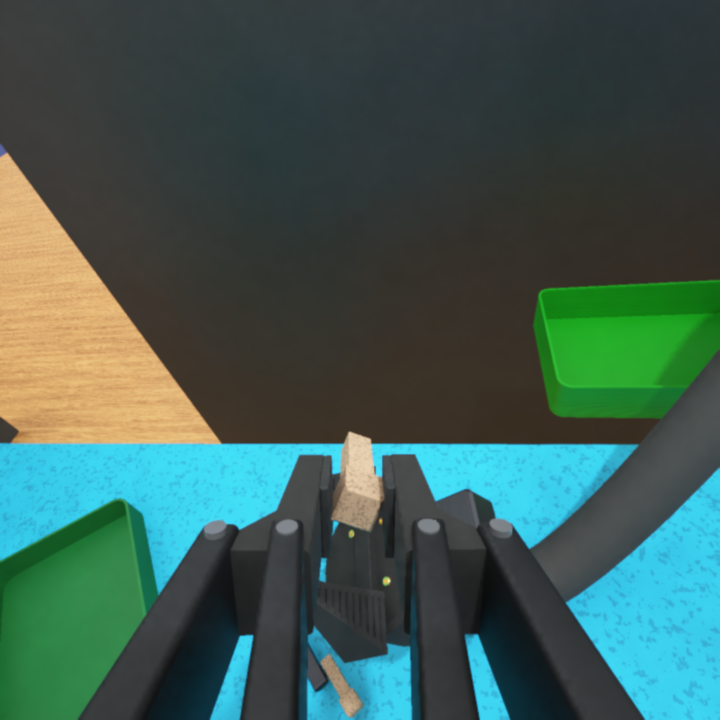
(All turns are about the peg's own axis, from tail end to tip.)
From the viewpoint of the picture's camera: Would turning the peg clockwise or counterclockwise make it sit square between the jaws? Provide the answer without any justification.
Counterclockwise
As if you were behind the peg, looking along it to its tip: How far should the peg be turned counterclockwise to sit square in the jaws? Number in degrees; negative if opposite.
+21.7
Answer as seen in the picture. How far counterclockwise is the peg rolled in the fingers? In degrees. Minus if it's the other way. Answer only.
-21.7
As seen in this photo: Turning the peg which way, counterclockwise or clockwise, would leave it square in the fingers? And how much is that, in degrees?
Counterclockwise, 21.7°
